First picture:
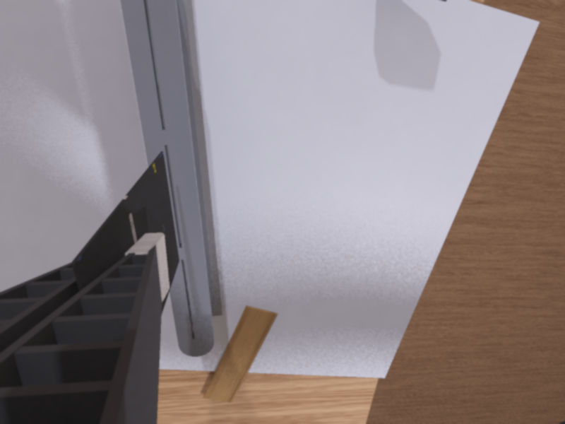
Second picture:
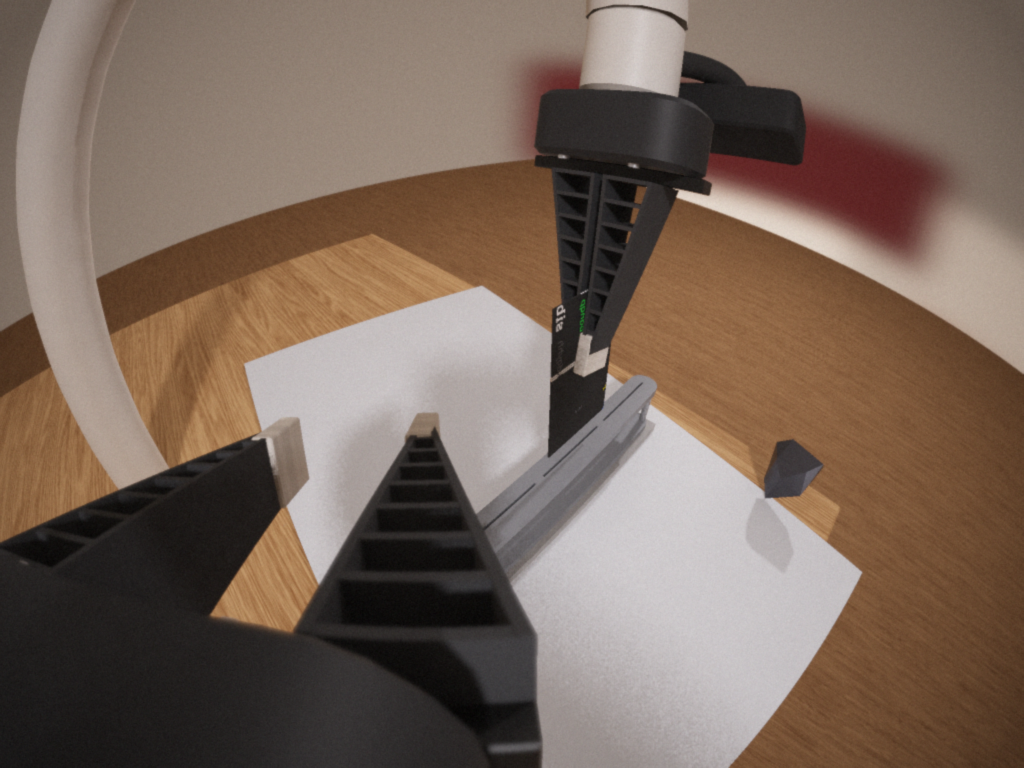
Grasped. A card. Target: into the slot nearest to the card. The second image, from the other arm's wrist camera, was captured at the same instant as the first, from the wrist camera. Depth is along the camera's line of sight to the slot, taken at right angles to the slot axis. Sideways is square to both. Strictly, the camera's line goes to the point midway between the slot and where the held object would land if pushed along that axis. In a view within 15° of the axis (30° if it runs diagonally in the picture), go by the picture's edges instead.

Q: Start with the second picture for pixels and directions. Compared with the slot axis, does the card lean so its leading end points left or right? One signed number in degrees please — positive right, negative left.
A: 4
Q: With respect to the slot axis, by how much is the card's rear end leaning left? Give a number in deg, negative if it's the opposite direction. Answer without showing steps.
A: 4
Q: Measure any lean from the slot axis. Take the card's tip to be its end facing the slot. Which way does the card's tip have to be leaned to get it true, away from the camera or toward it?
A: Away
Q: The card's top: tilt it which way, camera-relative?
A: Toward the camera.
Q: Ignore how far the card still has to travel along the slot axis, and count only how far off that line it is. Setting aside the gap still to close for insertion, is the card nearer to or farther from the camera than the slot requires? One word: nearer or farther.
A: farther
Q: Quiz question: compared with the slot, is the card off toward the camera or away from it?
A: Away from it
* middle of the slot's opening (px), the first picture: [173, 200]
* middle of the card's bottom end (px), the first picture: [171, 209]
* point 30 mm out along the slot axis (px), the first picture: [165, 228]
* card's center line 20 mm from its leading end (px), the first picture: [161, 230]
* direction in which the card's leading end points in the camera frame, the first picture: [-0.07, -0.42, 0.90]
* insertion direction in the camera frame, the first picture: [-0.15, -0.41, 0.90]
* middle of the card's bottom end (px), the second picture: [577, 431]
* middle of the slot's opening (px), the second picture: [572, 449]
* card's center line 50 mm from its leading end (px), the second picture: [583, 356]
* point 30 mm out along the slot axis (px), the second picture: [579, 411]
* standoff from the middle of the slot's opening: 1.42 cm
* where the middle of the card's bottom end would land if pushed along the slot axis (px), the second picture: [574, 448]
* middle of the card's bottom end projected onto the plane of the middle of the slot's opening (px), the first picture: [174, 197]
